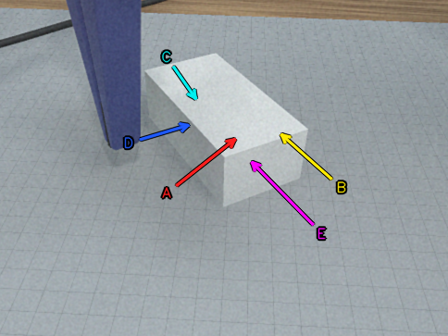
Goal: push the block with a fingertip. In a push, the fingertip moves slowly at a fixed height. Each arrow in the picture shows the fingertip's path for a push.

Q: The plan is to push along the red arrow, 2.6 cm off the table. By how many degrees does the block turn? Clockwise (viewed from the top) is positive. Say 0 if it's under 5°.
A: -20
